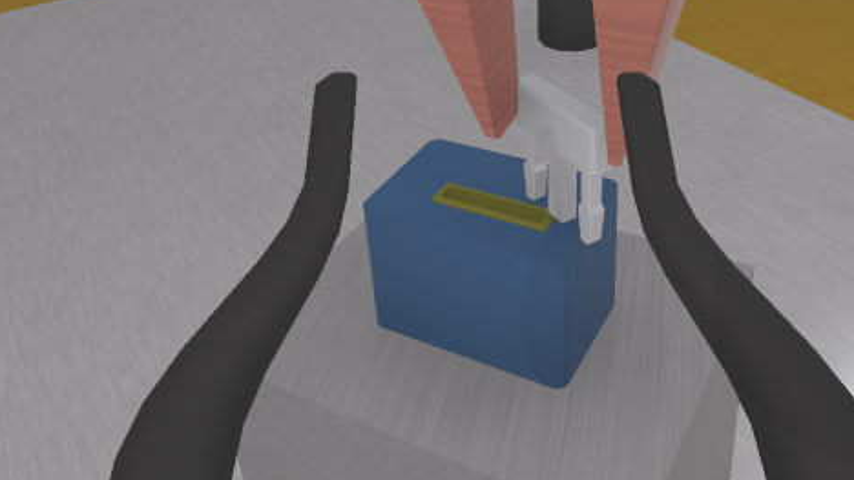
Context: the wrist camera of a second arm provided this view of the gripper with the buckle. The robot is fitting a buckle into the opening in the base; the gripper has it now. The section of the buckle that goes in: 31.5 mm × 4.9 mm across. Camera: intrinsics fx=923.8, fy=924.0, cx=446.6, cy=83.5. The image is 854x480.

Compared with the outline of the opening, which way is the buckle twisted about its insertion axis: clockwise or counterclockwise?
It's twisted clockwise.

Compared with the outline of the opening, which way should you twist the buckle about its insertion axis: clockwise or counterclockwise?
Twist it counterclockwise.

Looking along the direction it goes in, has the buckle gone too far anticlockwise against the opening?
No

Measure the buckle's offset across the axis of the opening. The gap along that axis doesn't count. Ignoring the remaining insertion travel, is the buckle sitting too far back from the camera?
No.

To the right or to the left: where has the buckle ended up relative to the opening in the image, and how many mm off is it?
To the right, 19.2 mm

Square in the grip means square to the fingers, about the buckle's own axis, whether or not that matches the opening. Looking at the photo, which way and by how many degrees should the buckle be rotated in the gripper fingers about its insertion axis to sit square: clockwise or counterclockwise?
counterclockwise, 30°

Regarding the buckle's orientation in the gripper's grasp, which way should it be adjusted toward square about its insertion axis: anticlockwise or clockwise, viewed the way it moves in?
Anticlockwise

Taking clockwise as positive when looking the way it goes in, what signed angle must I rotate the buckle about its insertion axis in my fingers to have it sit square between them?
-30°
